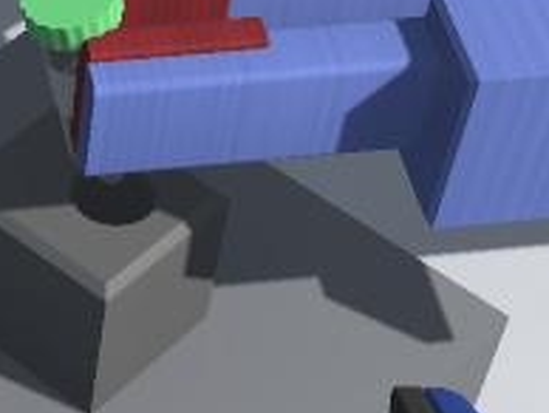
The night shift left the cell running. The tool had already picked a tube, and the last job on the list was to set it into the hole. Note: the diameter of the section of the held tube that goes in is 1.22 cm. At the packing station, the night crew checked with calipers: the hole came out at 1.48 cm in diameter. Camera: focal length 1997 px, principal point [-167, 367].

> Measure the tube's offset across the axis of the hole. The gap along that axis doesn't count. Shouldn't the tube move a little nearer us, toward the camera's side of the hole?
Yes

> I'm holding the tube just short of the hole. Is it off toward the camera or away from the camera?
It's off away from the camera.

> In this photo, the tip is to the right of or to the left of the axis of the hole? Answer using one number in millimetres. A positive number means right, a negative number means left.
0

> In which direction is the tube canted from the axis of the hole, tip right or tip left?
Right

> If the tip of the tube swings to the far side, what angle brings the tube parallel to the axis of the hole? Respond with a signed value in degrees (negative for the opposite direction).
-12

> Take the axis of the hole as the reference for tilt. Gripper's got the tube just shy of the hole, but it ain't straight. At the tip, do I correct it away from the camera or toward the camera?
Toward
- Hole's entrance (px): [113, 191]
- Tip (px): [113, 176]
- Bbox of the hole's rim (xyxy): [70, 161, 156, 223]
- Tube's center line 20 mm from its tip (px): [97, 110]
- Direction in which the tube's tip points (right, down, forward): [0.25, 0.46, 0.85]
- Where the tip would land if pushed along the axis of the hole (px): [112, 183]
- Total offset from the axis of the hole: 2 mm
